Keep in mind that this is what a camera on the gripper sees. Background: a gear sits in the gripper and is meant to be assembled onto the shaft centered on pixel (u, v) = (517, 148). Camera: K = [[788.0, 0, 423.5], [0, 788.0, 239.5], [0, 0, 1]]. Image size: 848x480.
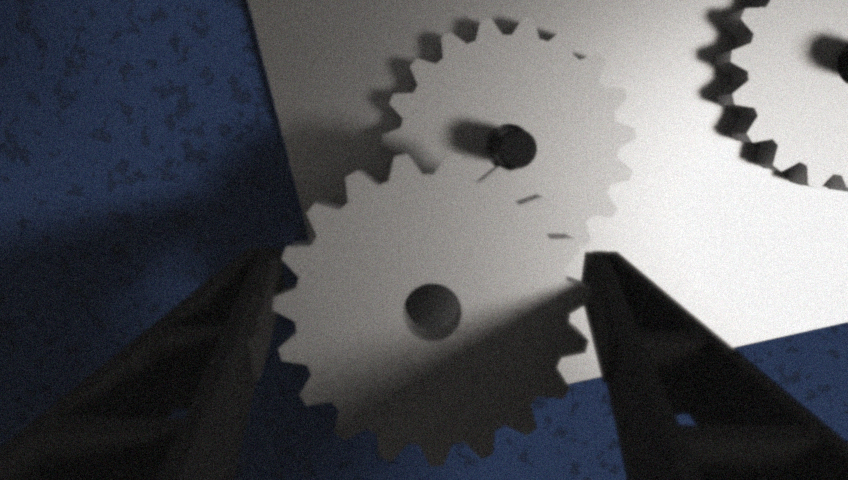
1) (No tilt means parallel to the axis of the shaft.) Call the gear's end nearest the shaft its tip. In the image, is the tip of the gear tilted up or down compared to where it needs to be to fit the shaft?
down

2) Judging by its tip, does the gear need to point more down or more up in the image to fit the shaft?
up

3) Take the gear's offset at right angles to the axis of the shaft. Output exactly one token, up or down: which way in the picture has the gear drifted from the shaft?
down

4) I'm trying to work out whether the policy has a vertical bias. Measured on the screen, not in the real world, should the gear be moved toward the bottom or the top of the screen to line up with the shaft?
Top

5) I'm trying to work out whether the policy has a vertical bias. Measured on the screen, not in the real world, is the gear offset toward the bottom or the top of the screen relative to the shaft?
Bottom

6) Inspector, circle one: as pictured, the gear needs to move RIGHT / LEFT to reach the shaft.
Right

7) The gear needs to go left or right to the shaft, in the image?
Right

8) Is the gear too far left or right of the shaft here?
left
